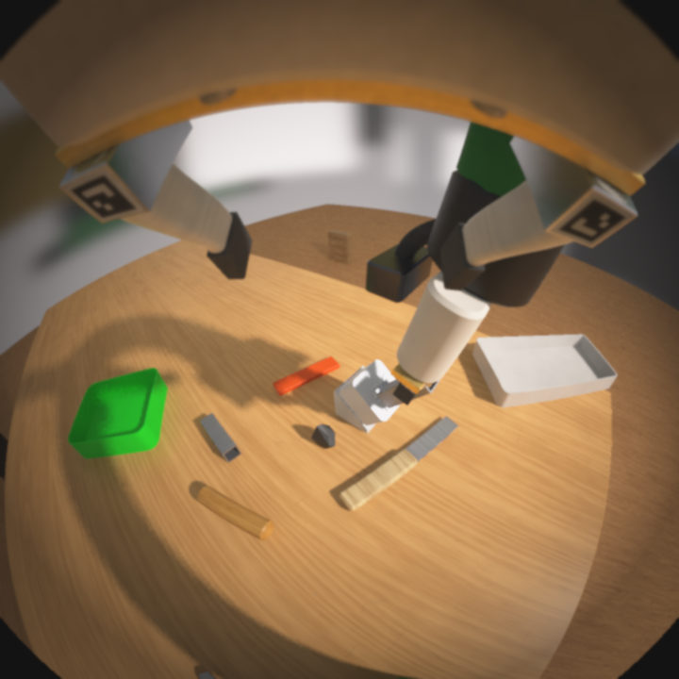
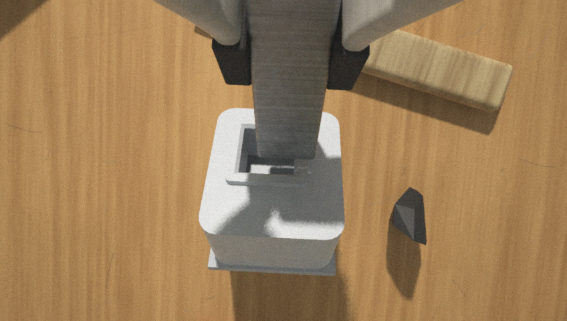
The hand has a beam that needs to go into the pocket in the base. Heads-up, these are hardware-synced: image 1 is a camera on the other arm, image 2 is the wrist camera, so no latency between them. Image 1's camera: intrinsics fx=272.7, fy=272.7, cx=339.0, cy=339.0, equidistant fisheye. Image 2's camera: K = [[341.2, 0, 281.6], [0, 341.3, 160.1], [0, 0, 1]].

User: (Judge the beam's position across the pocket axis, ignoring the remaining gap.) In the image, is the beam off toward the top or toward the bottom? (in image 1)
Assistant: Bottom
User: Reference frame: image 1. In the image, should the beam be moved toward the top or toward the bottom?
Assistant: Top
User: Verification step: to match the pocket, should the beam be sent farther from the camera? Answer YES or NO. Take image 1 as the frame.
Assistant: YES
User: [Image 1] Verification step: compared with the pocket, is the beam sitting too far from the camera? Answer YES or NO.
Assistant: NO
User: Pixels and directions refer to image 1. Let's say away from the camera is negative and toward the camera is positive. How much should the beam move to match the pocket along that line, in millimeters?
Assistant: -5.7 mm
